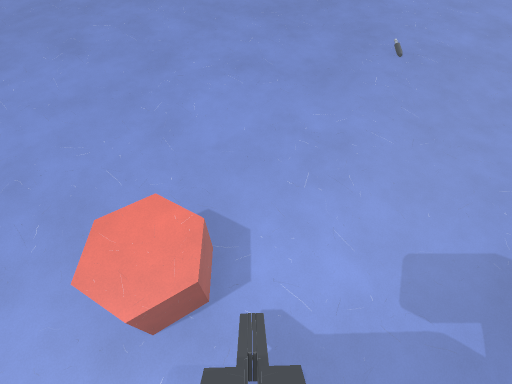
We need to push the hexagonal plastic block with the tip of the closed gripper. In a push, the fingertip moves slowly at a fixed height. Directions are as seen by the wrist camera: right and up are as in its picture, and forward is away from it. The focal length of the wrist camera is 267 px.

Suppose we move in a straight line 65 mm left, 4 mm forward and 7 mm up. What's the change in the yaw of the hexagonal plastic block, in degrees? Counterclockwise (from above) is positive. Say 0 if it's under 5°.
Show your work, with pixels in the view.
The push goes from [251, 324] to [137, 308].
In the view, it goes mostly left.
The center of mass is at [154, 262]. Projected to the push's height, it's at [157, 266].
The push's line passes below the center of mass.
Pushing left, below the center of mass, turns it clockwise.
Answer: -28
